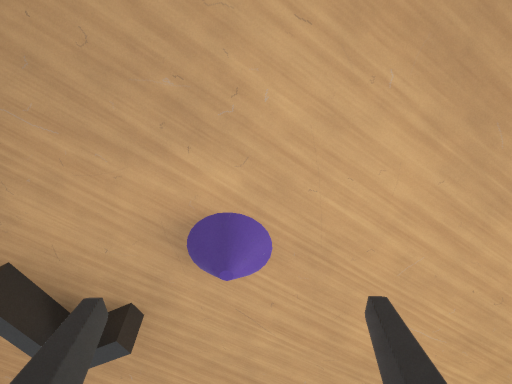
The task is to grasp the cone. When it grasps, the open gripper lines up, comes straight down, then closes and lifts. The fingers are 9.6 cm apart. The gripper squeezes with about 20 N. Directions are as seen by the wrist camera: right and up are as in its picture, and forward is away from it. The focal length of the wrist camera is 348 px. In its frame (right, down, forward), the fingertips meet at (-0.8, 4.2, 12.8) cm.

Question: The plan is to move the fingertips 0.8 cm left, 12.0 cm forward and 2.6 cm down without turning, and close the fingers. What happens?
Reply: The fingers miss it, and close on air.

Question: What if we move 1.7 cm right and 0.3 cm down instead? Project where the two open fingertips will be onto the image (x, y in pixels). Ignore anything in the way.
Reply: (152, 313) and (414, 312)

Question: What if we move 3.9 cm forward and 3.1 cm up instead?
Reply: (140, 214) and (340, 212)
